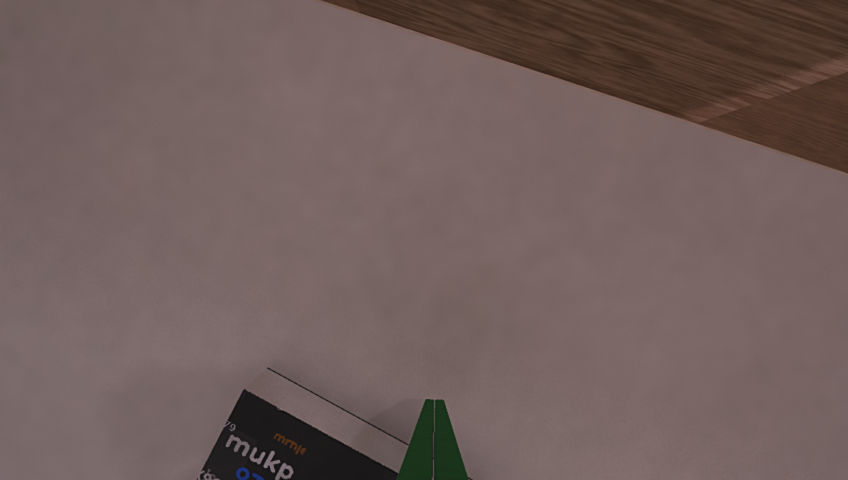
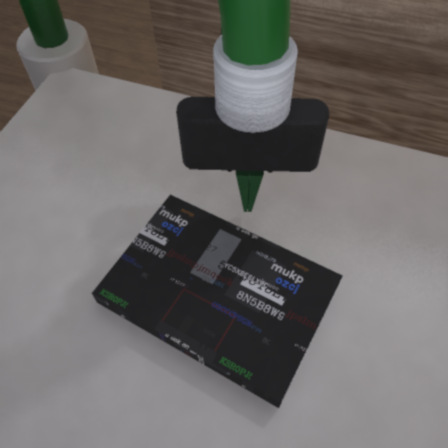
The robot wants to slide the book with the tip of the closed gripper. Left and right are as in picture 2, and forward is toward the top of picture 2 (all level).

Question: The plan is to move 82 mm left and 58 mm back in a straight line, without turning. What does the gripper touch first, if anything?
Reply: The book
